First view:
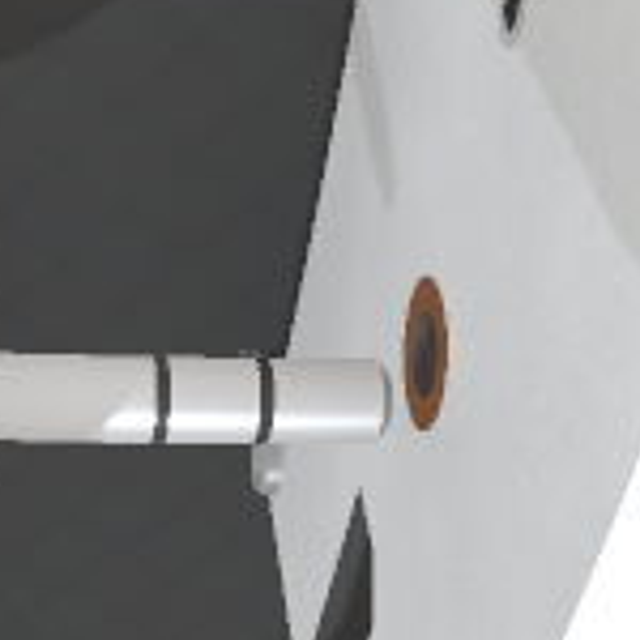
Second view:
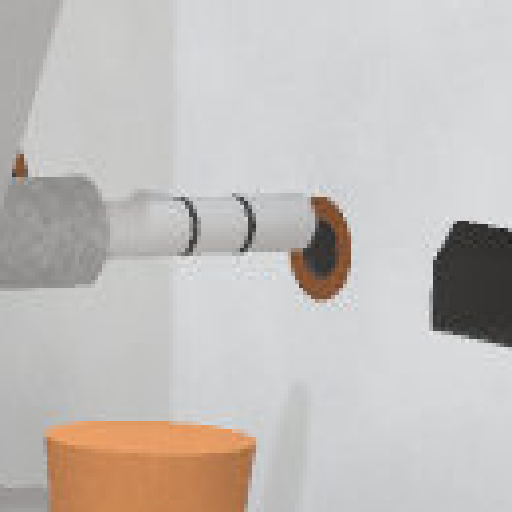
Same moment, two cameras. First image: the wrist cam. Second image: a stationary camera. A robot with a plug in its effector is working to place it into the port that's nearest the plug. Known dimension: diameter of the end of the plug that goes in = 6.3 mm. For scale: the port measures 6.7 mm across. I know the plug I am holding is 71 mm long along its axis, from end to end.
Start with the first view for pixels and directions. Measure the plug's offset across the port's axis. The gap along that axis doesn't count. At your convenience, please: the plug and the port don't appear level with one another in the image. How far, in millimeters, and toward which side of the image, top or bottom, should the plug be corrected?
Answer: Toward the top, 3.5 mm
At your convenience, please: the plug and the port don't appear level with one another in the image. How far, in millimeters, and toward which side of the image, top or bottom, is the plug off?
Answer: Toward the bottom, 3.5 mm
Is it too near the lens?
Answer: Yes
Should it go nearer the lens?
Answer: No
